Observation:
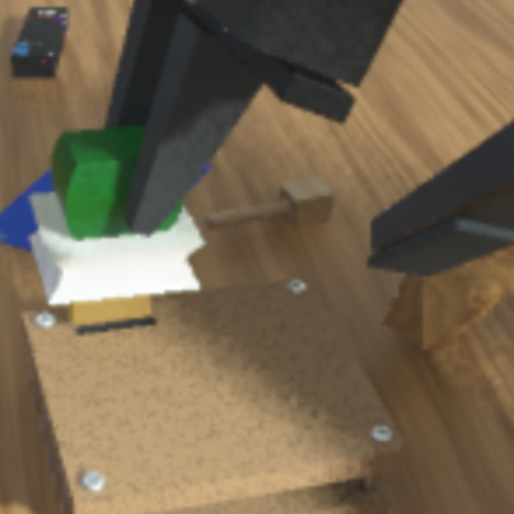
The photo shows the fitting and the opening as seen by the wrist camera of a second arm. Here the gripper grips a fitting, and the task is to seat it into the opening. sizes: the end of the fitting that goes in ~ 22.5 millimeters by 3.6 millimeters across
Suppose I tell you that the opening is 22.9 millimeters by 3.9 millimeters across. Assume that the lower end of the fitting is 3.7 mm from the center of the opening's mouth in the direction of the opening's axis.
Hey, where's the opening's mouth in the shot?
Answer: (116, 325)
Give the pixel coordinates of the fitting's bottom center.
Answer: (109, 316)
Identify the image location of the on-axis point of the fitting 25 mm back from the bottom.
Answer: (113, 242)
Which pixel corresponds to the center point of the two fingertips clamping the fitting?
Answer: (121, 204)
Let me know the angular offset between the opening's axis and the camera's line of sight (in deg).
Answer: 51
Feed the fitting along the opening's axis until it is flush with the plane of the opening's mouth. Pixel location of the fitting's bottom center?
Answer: (109, 326)
